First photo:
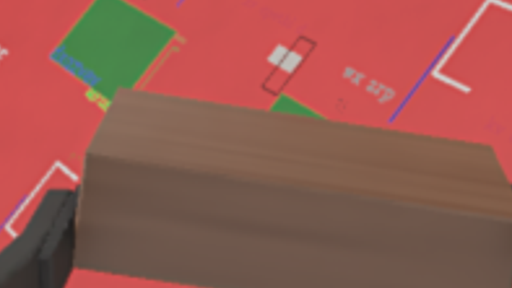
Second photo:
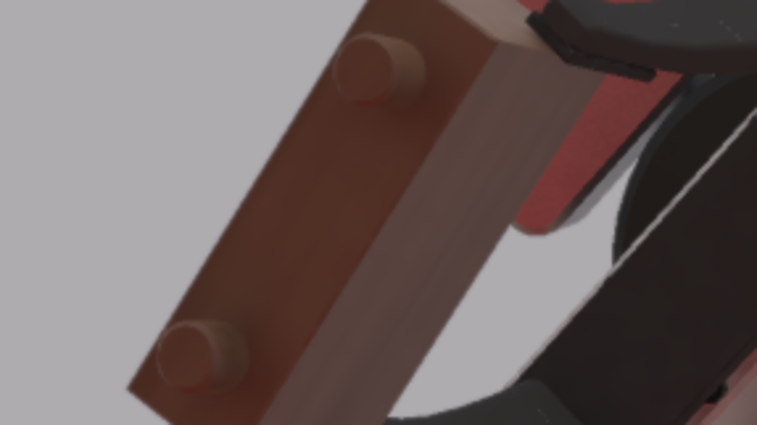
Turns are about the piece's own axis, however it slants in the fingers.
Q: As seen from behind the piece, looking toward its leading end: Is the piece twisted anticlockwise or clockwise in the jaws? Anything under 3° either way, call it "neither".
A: clockwise
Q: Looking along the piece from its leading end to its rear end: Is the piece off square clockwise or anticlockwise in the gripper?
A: anticlockwise
